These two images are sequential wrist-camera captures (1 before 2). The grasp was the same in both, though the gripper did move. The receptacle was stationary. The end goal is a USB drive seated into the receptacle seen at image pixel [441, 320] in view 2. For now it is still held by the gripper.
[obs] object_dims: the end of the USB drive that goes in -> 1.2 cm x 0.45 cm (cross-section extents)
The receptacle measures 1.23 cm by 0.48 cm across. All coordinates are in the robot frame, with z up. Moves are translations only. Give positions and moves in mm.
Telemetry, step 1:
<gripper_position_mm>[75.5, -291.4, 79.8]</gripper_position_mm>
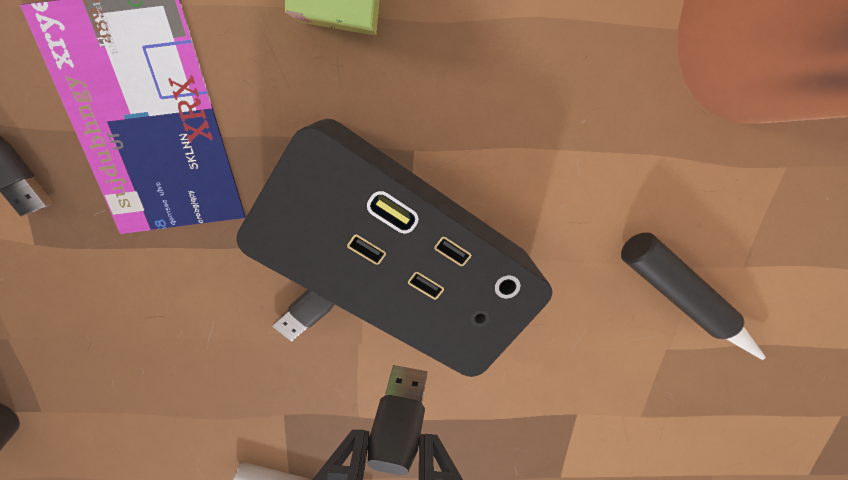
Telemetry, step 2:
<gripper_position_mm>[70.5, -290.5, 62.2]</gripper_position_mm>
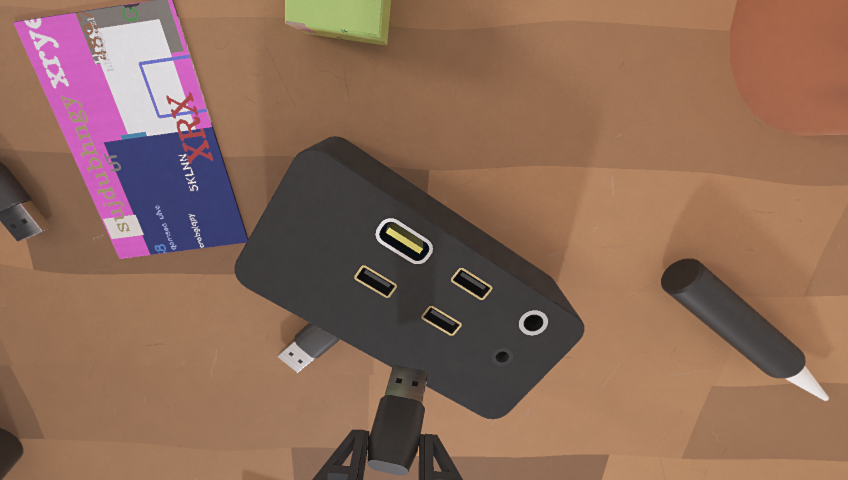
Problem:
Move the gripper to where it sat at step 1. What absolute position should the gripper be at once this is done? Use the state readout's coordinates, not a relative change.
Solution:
[75.5, -291.4, 79.8]
